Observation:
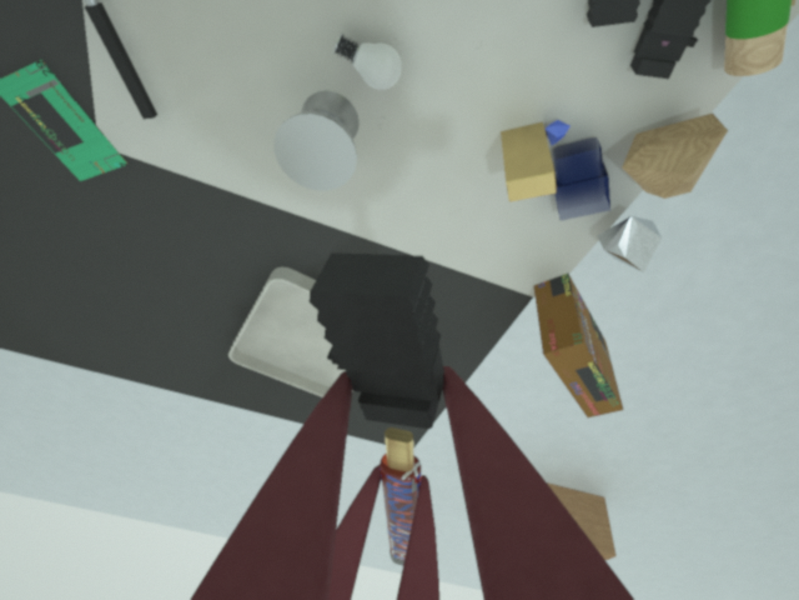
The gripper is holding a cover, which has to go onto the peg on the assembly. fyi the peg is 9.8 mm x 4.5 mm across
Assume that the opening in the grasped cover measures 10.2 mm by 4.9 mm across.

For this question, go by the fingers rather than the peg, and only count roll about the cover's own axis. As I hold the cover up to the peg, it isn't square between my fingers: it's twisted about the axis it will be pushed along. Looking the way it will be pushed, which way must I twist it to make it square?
Counterclockwise
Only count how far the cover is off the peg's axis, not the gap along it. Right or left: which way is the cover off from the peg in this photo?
It's off to the right.
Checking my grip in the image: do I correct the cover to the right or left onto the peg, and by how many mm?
Left, 2 mm
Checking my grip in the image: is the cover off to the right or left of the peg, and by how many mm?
Right, 2 mm
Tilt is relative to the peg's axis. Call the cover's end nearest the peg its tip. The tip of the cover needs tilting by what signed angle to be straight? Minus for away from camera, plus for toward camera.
-2°
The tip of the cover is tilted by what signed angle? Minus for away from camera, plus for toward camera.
+2°
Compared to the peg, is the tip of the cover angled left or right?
Right.
